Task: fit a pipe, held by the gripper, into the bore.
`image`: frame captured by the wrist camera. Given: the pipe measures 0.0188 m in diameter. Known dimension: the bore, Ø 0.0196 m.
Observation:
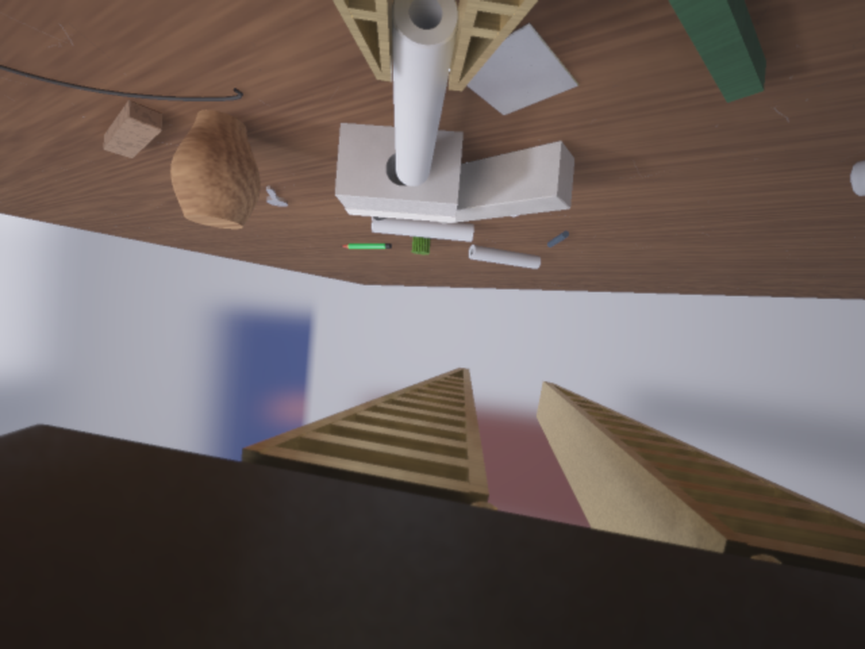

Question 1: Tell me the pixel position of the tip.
(413, 169)
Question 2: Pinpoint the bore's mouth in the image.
(402, 168)
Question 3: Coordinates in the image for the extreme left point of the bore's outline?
(385, 171)
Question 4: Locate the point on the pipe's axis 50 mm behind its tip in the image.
(416, 121)
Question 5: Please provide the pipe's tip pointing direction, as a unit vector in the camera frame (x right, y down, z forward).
[-0.09, -0.01, 1.00]
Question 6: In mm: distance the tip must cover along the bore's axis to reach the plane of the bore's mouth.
1.1 mm
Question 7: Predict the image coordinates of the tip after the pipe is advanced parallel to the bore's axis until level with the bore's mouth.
(413, 170)
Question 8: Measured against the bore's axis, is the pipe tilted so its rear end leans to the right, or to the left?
right
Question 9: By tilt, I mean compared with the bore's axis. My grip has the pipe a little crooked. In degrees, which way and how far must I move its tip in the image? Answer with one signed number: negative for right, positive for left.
-5°
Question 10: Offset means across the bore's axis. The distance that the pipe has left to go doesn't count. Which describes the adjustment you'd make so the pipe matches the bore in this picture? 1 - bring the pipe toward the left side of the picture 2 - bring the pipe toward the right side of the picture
1
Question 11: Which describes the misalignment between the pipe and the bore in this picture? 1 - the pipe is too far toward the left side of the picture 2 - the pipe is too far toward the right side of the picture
2
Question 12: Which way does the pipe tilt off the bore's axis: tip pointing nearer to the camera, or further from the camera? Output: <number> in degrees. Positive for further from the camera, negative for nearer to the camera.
1
